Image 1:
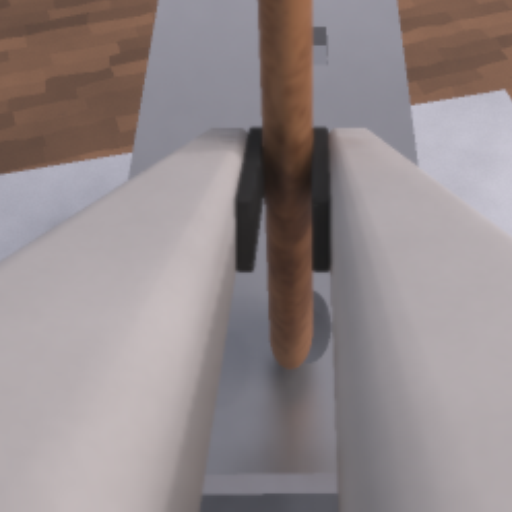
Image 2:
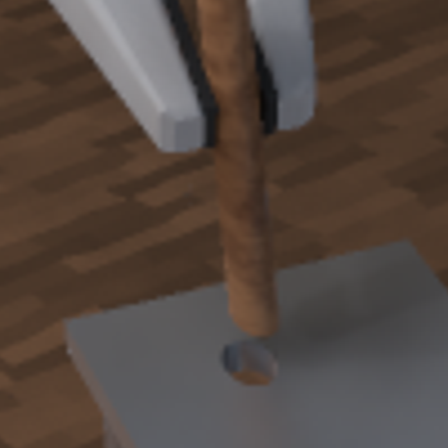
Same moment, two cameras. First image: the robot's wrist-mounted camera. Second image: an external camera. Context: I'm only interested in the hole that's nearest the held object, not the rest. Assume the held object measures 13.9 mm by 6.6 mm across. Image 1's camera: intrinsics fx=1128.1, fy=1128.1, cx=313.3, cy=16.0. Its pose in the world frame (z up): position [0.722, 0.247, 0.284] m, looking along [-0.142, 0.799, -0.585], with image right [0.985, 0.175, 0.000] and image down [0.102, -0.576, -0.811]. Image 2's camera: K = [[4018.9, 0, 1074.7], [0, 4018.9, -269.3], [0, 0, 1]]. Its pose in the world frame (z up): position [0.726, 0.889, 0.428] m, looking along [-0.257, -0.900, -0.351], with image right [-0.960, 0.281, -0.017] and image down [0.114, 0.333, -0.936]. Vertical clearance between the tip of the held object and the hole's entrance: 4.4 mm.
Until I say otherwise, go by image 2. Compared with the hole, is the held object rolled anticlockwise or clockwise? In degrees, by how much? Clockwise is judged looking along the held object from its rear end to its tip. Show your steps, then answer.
Across its tip, its midline runs from [233, 322] to [276, 312]
Matched to the hole, that would run from [233, 323] to [276, 312]
So it's rolled about 1° clockwise
Answer: 1° clockwise
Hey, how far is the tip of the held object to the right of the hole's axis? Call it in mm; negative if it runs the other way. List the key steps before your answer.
Tip at [255, 317], hole at [249, 363]
Gap along the axis ≈ 4.4 mm
Pushed straight in, it lands at [257, 344]
Its miss has a component of 9.9 px to the right
Scale that way ≈ 7.02 px/mm
Offset = 9.9 / 7.02 = 1.4 mm
Answer: 1.4
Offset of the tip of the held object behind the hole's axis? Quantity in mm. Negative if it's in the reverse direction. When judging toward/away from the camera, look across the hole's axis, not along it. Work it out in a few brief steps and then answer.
Image 2: tip at [255, 317], hole at [249, 363]
Image 1: tip at [291, 332], hole at [308, 324]
Let g be the gap along the axis, d the offset away from image 2's camera, and s the offset to the right in image 2
s ≈ 1.4 mm
In image 2 it looks 6.5 mm out along the axis: 0.88 g + 0.48 d = 6.5
In image 1 it looks -1.1 mm out along the axis: 0.63 g - 0.76 d + 0.18 s = -1.1
Solving: g = 4.4 mm, d = 5.4 mm
Answer: 5.4
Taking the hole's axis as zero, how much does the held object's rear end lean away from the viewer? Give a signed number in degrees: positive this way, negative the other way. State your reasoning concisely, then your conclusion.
If it were straight, the held object would be seen about 62° from end-on
It's seen about 62° from end-on
Its rear end leans 62 - 62 = 0°
Answer: 0
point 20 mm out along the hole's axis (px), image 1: [307, 236]
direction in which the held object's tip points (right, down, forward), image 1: [0.00, 0.81, 0.58]
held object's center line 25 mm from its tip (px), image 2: [239, 164]
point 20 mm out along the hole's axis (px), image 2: [237, 240]
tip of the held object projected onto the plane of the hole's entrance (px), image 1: [291, 351]
